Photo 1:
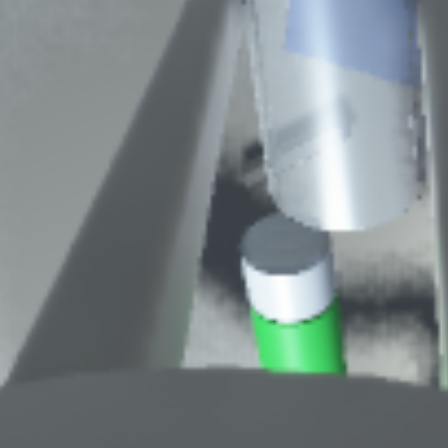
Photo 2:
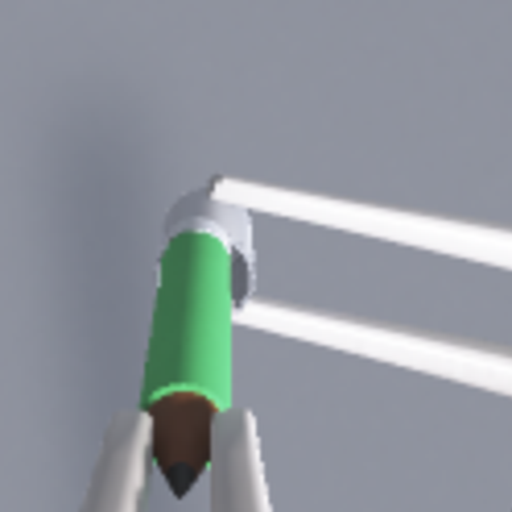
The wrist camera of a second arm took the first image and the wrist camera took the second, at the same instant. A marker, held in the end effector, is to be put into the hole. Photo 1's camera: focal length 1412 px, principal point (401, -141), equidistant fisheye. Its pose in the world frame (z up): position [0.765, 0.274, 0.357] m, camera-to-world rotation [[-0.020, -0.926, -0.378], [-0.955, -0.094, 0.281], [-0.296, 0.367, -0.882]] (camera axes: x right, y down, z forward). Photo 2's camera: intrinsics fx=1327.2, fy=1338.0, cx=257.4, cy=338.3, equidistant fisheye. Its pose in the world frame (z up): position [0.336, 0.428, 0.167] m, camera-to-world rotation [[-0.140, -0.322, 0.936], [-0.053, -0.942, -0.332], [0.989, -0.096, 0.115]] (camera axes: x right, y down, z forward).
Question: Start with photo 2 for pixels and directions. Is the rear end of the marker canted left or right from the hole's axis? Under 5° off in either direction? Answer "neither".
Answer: neither

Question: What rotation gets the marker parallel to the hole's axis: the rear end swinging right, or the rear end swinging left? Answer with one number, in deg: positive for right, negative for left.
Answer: 0.0

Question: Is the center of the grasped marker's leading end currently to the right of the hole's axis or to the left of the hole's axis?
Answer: Left

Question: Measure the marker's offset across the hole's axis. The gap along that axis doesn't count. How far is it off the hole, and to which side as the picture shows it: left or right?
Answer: 2.3 mm to the left

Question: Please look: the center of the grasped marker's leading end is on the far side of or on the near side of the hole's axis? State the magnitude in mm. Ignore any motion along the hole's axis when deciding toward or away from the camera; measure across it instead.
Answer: 12.3 mm to the near side

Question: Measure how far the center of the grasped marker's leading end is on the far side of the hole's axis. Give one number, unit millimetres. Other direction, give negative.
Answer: -12.3

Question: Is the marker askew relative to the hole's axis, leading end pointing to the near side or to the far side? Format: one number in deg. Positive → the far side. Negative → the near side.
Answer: 0.0

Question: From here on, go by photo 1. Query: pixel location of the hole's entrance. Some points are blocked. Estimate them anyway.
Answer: (348, 177)

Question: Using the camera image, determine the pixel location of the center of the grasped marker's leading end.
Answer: (284, 239)

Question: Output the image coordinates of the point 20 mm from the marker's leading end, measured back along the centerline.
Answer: (297, 323)

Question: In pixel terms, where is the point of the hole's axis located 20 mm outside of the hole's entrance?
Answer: (358, 271)

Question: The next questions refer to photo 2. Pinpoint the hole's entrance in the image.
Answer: (204, 279)

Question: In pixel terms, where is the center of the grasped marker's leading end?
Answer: (196, 247)

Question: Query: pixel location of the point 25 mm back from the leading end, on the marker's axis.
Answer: (194, 279)

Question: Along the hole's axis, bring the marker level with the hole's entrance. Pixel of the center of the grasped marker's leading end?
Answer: (198, 229)

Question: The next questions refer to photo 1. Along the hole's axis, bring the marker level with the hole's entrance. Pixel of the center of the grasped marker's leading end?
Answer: (273, 161)
